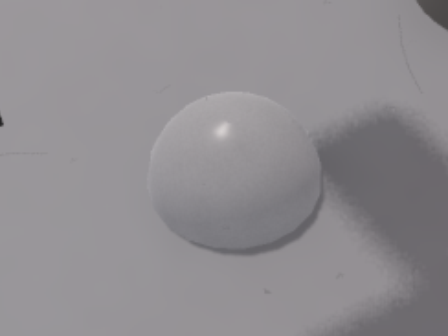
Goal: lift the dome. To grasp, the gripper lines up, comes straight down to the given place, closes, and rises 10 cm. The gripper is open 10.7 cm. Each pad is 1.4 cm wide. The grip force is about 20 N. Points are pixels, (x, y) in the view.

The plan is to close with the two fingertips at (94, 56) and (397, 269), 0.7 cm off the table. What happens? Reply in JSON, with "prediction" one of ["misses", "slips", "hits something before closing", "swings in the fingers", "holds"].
{"prediction": "holds"}
